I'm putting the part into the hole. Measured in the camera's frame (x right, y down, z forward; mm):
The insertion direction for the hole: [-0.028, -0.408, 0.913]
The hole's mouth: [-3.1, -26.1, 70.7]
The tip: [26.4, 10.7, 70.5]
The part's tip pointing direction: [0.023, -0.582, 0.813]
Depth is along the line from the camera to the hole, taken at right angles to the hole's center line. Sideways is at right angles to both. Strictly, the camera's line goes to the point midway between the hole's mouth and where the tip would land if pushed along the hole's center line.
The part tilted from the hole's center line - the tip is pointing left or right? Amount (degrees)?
9 degrees right

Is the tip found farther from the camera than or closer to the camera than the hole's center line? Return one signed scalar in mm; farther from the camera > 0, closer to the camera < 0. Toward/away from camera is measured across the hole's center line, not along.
43.9

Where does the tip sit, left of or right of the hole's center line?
Right

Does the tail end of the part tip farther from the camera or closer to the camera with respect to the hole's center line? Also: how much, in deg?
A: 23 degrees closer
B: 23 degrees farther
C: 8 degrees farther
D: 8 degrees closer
C
